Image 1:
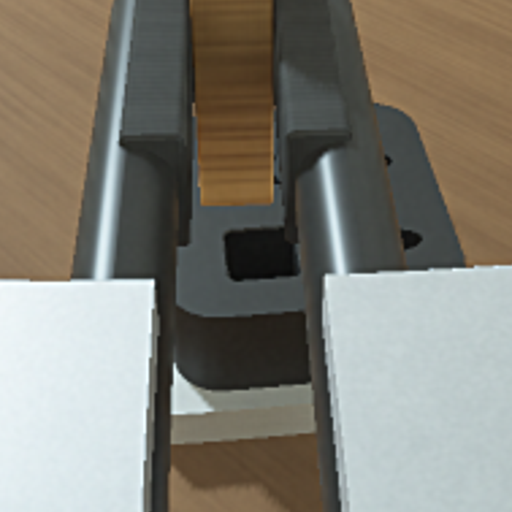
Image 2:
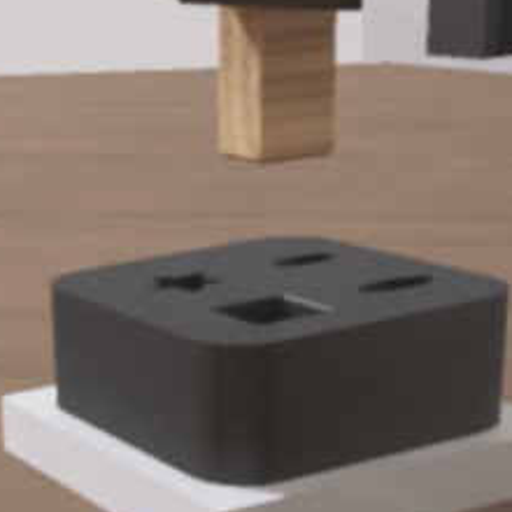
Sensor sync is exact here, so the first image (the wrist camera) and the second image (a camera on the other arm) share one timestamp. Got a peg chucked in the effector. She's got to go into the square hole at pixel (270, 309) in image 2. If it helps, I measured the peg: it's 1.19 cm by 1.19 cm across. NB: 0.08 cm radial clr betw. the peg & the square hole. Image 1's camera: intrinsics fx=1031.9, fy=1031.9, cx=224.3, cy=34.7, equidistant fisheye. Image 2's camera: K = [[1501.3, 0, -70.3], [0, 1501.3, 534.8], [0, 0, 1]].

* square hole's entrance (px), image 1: (261, 252)
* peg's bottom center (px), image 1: (236, 185)
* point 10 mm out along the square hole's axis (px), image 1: (261, 213)
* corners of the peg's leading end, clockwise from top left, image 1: (205, 166), (265, 164), (268, 204), (205, 206)
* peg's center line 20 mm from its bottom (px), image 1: (233, 88)
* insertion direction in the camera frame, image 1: [0.03, 0.84, 0.54]
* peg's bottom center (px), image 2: (275, 156)
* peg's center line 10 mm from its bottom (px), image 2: (276, 83)
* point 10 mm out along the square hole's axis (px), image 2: (270, 244)
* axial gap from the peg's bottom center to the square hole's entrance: 24.5 mm
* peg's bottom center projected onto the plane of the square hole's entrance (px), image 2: (274, 325)
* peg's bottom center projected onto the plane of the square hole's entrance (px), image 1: (239, 285)
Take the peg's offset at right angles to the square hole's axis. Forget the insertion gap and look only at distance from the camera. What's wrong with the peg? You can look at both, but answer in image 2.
Too close to the camera.
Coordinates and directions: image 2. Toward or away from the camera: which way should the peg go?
Away from the camera
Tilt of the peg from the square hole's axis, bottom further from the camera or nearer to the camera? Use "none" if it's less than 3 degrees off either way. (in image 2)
none
